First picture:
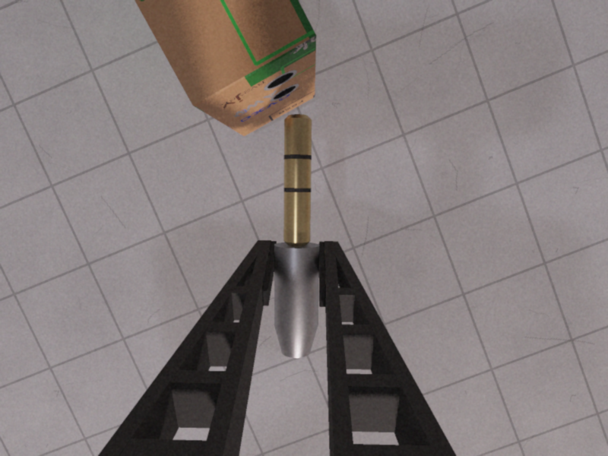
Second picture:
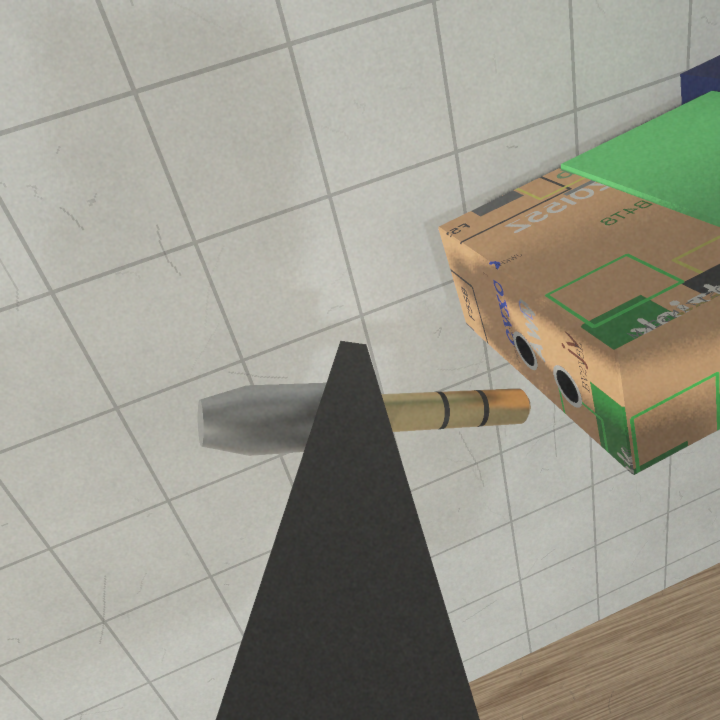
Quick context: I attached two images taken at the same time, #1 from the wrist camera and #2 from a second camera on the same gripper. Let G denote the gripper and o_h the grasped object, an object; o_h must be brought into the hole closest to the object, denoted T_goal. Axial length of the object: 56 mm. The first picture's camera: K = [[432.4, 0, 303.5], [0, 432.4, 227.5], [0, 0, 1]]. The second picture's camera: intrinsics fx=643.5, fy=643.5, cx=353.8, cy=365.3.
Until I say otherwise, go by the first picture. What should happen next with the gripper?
Tilt the object's tail end 29° to the right, pivoting on its leading end. Move the object 0.6 mm toward the viewer. Then push it straight in.
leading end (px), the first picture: (298, 115)
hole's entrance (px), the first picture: (280, 80)
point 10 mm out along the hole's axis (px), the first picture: (301, 120)
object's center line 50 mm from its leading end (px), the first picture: (296, 326)
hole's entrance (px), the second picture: (567, 386)
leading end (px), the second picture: (523, 405)
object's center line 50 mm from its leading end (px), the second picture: (243, 420)
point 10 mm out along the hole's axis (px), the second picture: (518, 411)
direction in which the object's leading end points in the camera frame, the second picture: [0.94, -0.02, 0.35]
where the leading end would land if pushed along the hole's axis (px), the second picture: (565, 384)
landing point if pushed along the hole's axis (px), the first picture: (280, 81)
